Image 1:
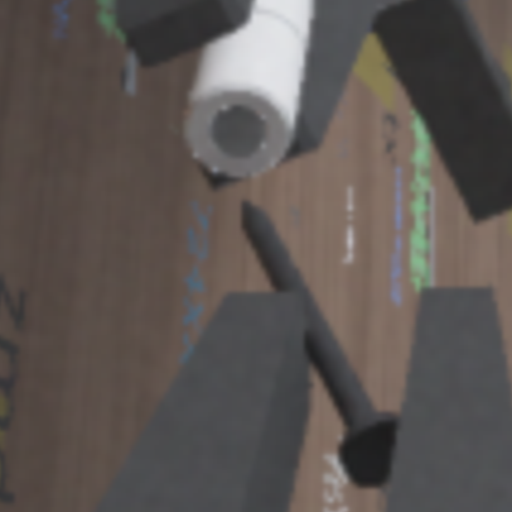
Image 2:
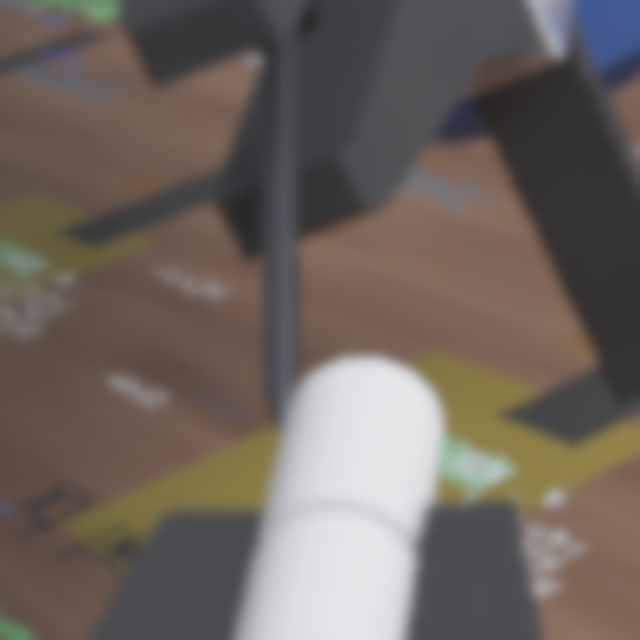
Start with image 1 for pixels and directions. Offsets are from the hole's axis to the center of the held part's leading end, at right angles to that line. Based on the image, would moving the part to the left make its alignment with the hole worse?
No

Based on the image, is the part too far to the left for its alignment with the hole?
No

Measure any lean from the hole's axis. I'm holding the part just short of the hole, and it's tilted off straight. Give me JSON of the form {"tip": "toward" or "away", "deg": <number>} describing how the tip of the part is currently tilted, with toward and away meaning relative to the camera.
{"tip": "away", "deg": 6}

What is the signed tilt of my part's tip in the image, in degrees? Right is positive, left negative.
-19°

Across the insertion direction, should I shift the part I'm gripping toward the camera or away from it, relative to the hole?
I should shift it toward the camera.

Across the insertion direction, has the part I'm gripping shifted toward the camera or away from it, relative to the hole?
It has shifted away from the camera.

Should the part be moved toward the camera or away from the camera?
toward the camera
